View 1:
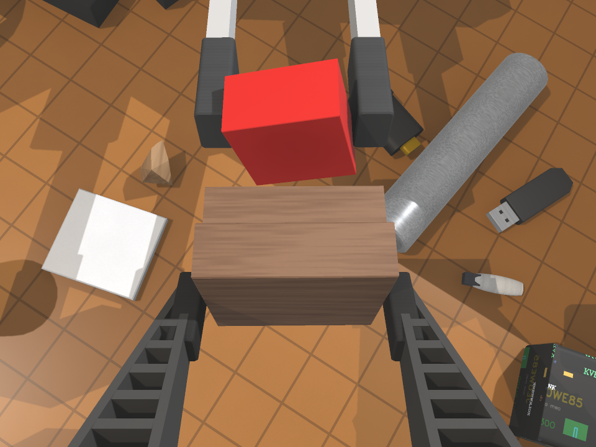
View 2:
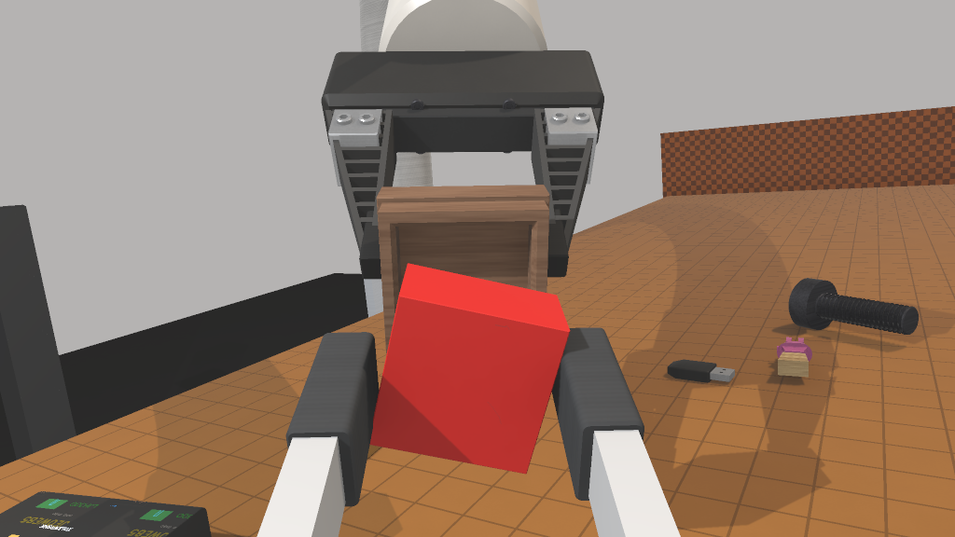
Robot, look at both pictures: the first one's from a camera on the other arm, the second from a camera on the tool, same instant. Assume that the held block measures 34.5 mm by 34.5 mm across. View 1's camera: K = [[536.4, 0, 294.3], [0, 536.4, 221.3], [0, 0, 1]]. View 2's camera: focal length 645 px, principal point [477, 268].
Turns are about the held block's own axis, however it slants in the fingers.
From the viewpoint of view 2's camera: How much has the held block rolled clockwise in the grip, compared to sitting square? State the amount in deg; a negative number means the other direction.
14
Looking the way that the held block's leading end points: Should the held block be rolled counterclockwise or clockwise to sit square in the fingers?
counterclockwise
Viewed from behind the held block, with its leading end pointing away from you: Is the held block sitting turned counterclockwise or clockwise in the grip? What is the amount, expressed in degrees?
14 degrees clockwise
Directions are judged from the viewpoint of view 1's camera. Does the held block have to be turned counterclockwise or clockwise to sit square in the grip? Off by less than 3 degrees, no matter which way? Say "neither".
clockwise
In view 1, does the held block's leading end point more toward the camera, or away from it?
toward
